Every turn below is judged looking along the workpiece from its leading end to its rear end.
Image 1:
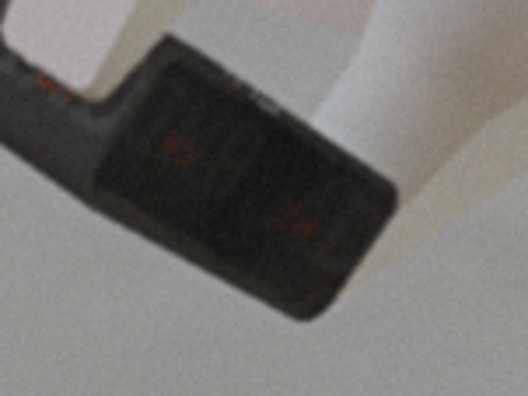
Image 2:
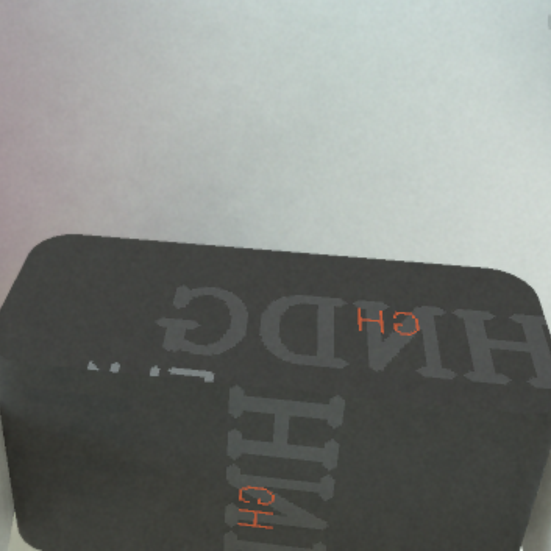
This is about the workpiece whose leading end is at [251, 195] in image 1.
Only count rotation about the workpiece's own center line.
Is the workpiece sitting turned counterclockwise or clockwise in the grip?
counterclockwise
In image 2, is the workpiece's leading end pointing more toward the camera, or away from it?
away
